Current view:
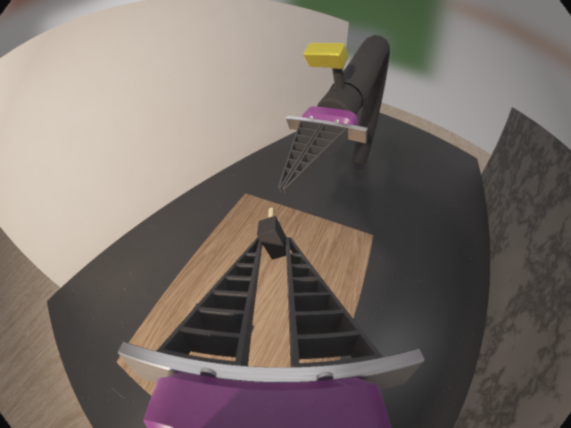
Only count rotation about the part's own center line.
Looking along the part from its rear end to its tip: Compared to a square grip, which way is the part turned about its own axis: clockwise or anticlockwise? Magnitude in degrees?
Anticlockwise, 23°
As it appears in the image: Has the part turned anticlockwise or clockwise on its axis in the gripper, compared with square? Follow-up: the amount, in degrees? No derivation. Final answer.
Anticlockwise, 23°
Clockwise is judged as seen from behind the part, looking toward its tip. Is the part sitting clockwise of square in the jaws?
No
